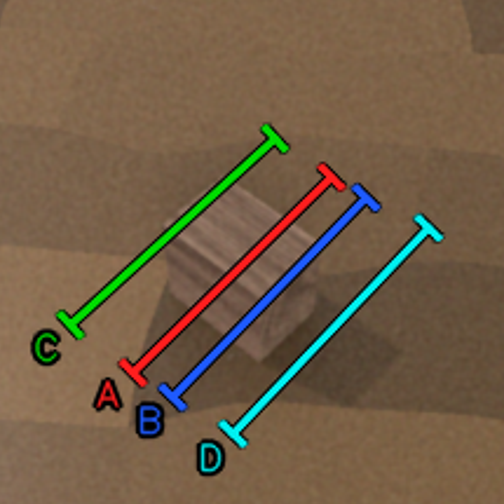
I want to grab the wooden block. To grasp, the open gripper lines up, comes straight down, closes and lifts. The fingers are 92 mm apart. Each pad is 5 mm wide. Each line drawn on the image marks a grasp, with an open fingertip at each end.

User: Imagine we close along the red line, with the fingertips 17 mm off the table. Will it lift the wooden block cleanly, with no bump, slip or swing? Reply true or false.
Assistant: true
